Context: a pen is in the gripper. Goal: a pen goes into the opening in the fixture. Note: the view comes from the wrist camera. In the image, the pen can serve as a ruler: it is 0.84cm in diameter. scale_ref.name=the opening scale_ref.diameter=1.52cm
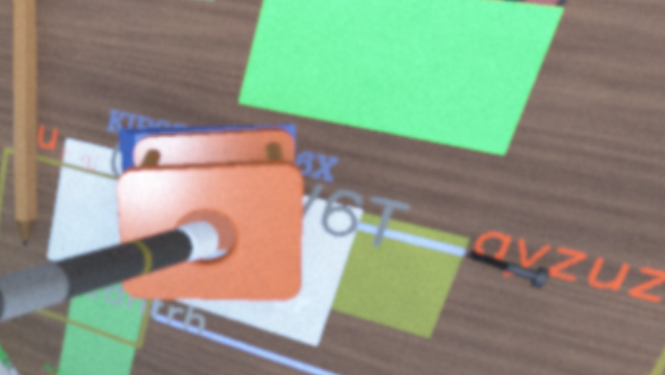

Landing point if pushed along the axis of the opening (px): (207, 216)
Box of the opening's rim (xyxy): [174, 211, 236, 265]
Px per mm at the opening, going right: 4.1
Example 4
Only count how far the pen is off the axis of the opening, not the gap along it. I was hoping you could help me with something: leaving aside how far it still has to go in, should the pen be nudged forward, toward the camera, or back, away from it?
back
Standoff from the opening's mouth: 17.4 mm
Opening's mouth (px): (205, 238)
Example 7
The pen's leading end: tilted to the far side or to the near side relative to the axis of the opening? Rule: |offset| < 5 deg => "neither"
neither
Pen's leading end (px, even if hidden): (204, 238)
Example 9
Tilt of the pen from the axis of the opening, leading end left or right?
Right
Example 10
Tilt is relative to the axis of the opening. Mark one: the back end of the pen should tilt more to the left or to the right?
right
